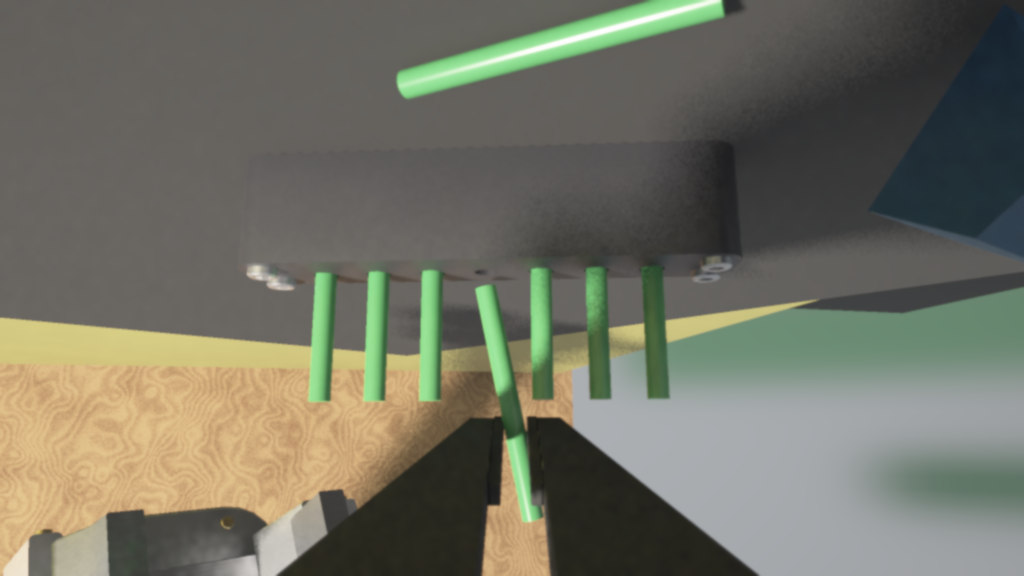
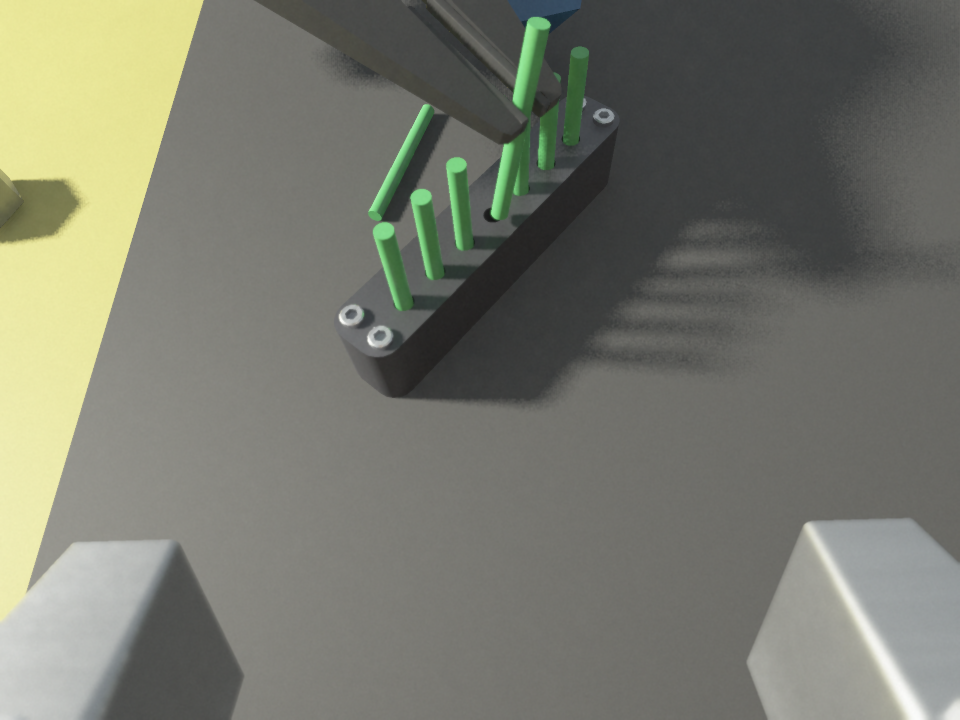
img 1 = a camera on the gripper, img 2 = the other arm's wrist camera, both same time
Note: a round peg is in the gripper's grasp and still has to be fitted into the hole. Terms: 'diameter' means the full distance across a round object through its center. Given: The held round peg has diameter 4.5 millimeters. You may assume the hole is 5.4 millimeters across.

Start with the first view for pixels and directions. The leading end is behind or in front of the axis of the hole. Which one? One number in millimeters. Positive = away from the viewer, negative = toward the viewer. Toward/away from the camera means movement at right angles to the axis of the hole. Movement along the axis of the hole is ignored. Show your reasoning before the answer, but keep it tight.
The first view: leading end at (485, 287), hole at (486, 272)
The second view: leading end at (499, 213), hole at (493, 214)
Let g be the gap along the axis, d the offset away from the first view's camera, and s the offset to the right in the first view
s ≈ -0.2 mm
In the first view it looks 3.3 mm out along the axis: 0.97 g + 0.23 d = 3.3
In the second view it looks 0.1 mm out along the axis: 0.66 g - 0.55 d + 0.51 s = 0.1
Solving: g = 2.7 mm, d = 2.9 mm
Answer: 2.9

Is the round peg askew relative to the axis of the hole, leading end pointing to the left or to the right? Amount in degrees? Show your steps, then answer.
Leading end at (485, 287)
30 mm back along its center line: (513, 423)
If it were straight, that would be at (485, 426)
The difference has a component of 28.7 px to the right
At about 4.72 px/mm, that's 28.7 / 4.72 = 6.1 mm
Its back end leans asin(6.1 / 30) = 12° that way, so its leading end points to the left
Answer: Left, 12°

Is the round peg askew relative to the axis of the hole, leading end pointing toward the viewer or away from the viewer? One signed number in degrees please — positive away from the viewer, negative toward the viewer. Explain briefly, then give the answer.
If it were straight, the round peg would be seen about 78° from end-on
It's seen about 81° from end-on
Its back end leans 81 - 78 = 3° away from the viewer, so its leading end points toward the viewer
Answer: -3
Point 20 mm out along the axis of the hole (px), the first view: (486, 364)
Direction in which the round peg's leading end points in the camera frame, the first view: [-0.21, -0.97, 0.16]
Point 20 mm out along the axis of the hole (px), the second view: (490, 158)
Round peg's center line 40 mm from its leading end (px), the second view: (529, 70)
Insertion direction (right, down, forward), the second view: [0.05, 0.46, 0.89]
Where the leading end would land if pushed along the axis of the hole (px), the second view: (499, 220)
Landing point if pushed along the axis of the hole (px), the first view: (485, 275)

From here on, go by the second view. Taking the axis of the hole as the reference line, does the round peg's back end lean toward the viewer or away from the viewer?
Away

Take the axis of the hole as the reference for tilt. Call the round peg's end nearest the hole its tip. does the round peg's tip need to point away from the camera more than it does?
yes
